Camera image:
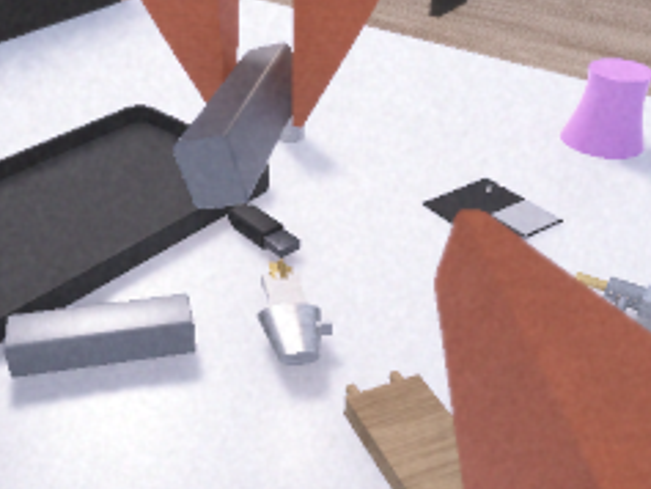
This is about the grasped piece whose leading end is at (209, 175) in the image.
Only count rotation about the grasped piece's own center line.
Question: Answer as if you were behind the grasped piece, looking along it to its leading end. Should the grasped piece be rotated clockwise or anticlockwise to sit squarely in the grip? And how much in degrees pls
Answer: 18° anticlockwise

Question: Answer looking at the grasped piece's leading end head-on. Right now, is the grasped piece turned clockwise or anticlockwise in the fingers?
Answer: anticlockwise

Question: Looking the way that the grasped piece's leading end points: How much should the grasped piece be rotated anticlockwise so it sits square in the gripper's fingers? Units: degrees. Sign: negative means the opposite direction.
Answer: 18
